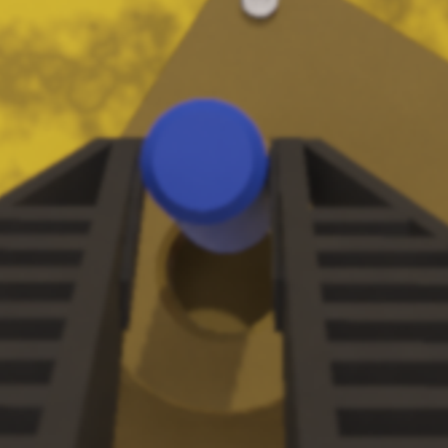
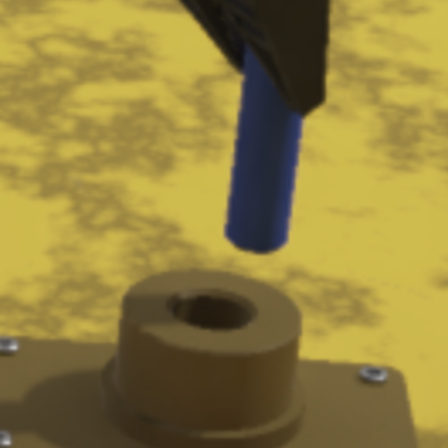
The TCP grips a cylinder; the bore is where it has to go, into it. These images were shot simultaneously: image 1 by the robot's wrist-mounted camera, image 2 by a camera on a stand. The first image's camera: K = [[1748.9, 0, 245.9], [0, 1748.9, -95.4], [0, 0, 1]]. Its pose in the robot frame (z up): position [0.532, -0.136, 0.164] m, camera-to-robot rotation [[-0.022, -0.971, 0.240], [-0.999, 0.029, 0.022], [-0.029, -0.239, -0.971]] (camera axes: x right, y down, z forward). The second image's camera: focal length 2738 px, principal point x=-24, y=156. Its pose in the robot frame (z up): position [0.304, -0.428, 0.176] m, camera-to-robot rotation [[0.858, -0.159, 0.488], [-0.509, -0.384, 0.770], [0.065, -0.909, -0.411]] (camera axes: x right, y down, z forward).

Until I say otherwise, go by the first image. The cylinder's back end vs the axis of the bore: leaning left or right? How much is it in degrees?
1.0 deg left
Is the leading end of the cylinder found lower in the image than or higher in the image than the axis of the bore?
higher
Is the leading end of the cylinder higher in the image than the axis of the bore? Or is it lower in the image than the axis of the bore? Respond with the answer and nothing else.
higher
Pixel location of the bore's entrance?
x=224, y=270
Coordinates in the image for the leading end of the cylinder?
x=226, y=200
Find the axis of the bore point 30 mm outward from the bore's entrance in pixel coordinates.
x=210, y=258
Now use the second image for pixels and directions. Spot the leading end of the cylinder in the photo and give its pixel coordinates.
x=254, y=243
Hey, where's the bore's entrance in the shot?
x=212, y=308
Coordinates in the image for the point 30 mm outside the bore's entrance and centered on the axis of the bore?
x=232, y=132
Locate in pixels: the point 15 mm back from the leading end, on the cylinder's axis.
x=266, y=154
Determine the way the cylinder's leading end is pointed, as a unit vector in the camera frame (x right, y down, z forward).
[-0.07, 0.92, 0.39]
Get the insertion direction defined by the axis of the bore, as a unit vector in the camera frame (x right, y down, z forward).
[-0.07, 0.91, 0.41]
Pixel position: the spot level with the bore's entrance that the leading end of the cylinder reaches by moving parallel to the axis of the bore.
x=247, y=303
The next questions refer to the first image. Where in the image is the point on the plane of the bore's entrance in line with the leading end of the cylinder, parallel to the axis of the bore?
x=230, y=208
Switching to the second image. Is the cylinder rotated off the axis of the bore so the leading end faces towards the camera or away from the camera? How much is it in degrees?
1.4 deg towards
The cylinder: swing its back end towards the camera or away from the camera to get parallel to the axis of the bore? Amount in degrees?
1.4 deg towards
